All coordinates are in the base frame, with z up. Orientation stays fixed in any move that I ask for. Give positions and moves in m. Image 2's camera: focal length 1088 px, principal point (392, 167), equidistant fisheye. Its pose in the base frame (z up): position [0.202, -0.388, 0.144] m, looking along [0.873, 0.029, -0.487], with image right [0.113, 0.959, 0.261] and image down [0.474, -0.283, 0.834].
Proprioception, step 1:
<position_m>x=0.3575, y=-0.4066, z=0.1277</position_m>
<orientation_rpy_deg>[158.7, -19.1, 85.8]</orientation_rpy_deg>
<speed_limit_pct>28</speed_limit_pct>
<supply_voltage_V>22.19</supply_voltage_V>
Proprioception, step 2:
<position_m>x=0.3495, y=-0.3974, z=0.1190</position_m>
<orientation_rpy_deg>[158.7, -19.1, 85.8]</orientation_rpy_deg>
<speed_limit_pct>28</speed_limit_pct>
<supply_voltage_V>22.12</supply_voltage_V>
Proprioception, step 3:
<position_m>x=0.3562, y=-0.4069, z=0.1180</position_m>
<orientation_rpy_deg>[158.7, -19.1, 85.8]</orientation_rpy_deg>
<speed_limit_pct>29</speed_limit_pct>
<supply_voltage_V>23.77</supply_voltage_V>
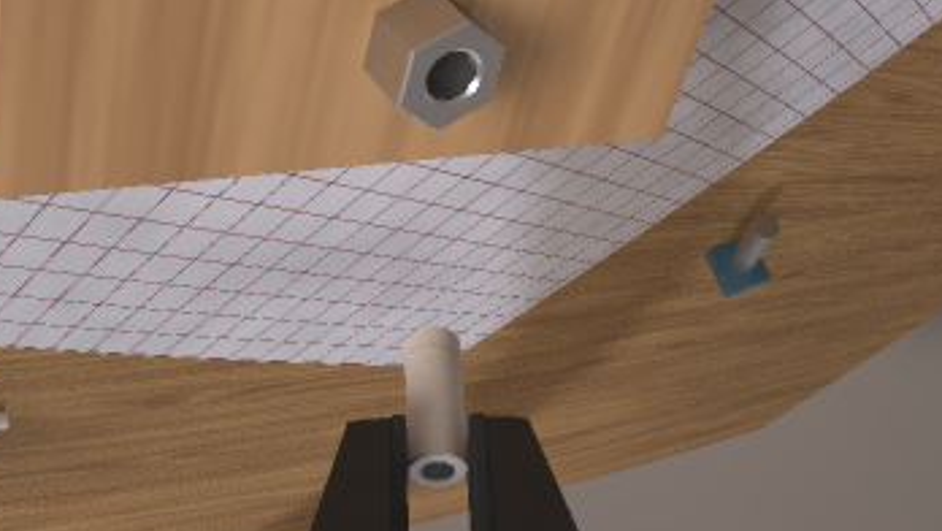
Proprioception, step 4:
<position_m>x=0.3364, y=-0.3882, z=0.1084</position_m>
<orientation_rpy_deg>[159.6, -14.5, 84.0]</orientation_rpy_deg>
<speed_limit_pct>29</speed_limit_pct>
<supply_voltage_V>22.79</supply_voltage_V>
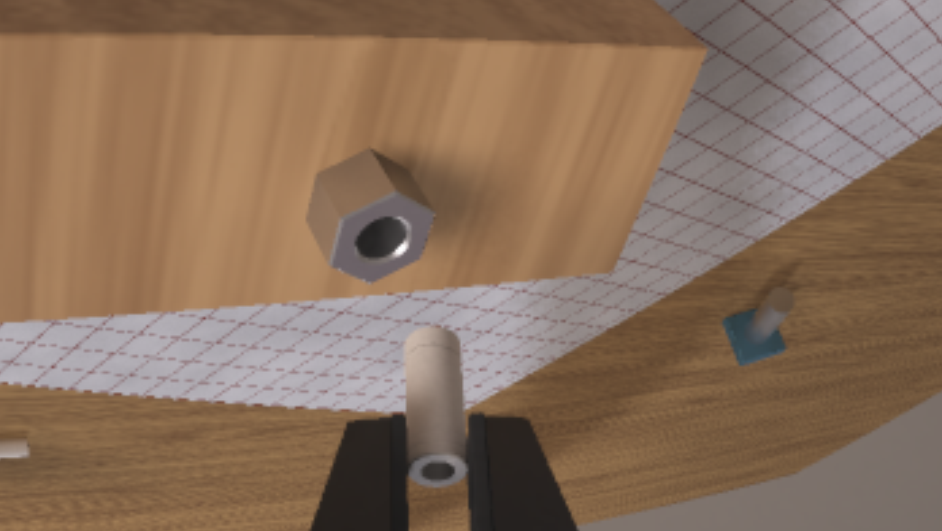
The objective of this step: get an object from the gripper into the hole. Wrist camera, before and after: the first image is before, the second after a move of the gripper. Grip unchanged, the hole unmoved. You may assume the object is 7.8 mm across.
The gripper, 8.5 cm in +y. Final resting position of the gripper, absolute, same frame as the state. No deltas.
x=0.3364, y=-0.3032, z=0.1084

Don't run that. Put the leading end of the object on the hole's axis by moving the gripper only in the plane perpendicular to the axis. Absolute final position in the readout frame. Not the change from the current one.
x=0.3323, y=-0.3876, z=0.1069

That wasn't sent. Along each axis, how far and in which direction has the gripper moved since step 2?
x=-0.0131, y=0.0092, z=-0.0106
